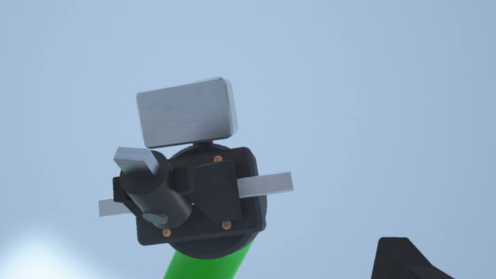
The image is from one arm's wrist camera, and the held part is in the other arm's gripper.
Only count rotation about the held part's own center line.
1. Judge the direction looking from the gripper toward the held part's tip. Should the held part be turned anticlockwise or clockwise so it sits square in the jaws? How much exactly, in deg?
Clockwise, 15 deg

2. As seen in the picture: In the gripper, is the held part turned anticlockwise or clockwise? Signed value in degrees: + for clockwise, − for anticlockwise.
15

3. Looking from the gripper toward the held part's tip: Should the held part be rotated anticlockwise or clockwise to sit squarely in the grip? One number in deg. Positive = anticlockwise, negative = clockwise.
-15
